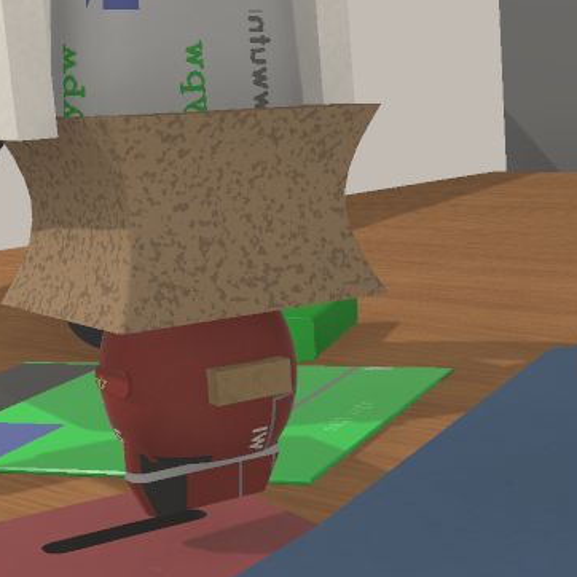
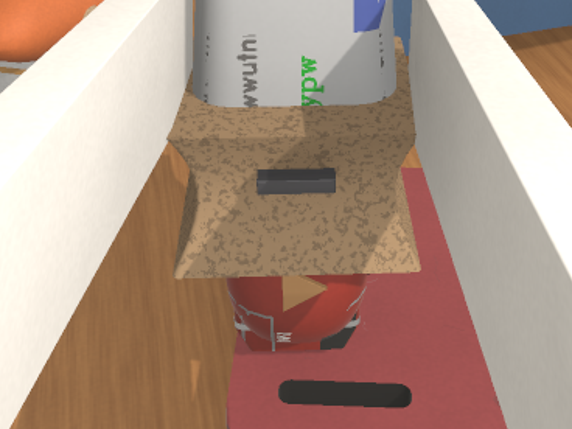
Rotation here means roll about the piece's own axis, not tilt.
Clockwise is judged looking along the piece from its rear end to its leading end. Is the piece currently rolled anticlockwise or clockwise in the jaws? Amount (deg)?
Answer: Anticlockwise, 4 degrees
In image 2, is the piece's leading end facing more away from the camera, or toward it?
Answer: Away
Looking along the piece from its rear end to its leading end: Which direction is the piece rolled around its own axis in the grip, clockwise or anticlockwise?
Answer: Anticlockwise
